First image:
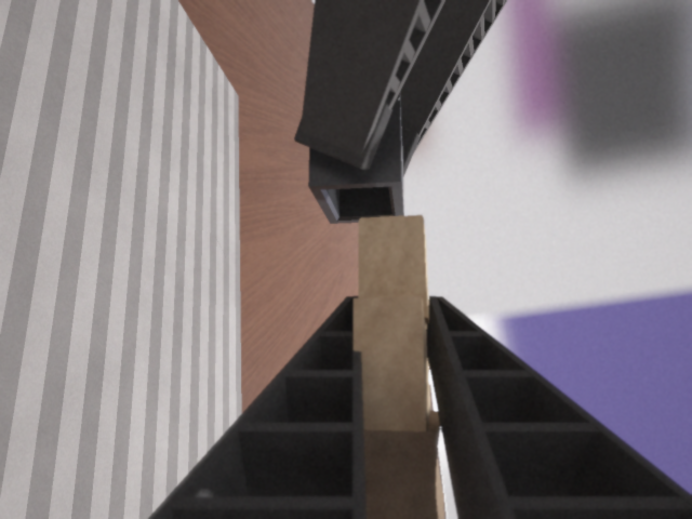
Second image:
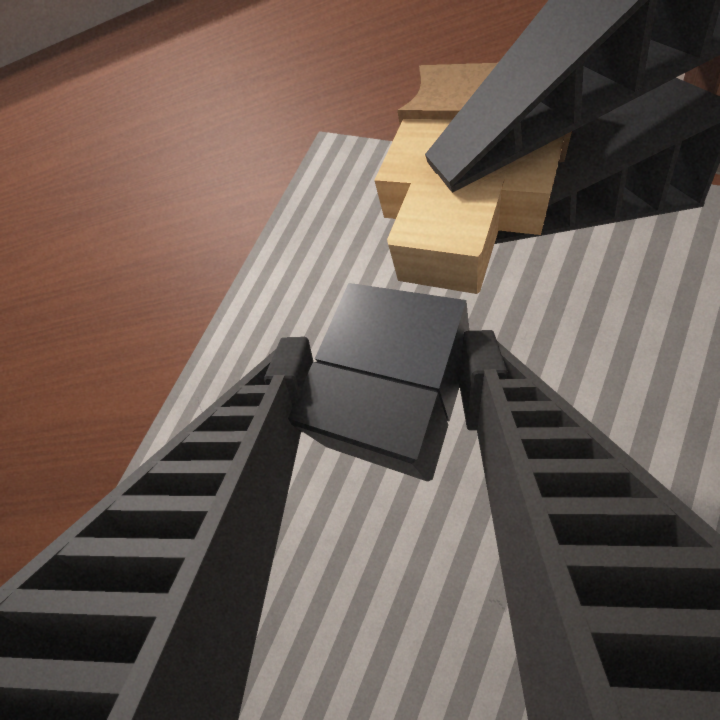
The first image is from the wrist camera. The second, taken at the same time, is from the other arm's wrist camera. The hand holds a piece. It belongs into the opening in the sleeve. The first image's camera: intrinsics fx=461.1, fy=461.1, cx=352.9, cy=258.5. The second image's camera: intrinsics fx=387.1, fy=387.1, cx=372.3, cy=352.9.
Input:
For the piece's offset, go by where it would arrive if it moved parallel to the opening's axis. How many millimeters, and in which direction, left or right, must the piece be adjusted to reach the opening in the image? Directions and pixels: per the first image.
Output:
9.1 mm, left
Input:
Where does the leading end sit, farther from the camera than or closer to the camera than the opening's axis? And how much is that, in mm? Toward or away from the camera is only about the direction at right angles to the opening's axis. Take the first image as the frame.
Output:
5.4 mm closer
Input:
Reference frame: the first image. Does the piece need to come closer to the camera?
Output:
No.
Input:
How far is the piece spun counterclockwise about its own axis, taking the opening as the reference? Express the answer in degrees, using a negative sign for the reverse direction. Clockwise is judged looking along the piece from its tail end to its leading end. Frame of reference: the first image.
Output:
3
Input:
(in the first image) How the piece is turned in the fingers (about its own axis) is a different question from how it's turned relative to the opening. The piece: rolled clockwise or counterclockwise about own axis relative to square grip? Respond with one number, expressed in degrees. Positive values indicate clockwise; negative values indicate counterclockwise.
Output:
-10
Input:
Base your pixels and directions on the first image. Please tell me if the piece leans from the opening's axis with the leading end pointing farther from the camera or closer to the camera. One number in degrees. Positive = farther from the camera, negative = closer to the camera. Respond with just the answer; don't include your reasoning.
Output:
0
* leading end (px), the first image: (395, 229)
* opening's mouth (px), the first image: (361, 205)
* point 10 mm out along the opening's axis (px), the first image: (361, 239)
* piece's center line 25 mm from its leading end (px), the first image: (397, 324)
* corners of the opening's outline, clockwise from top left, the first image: (324, 191), (388, 187), (392, 217), (339, 219)
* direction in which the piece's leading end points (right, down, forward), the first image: [0.00, -0.97, 0.23]
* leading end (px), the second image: (433, 270)
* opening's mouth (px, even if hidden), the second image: (412, 316)
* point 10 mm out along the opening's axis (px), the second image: (423, 286)
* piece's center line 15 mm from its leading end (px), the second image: (449, 225)
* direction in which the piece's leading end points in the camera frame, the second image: [-0.34, 0.87, -0.35]
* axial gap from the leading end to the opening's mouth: 9.0 mm
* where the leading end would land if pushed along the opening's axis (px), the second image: (423, 298)
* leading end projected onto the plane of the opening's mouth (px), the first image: (394, 197)
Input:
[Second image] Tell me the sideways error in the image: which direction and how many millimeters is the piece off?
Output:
Right, 1.2 mm
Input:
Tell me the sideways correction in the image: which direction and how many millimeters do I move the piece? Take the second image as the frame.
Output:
Left, 1.2 mm
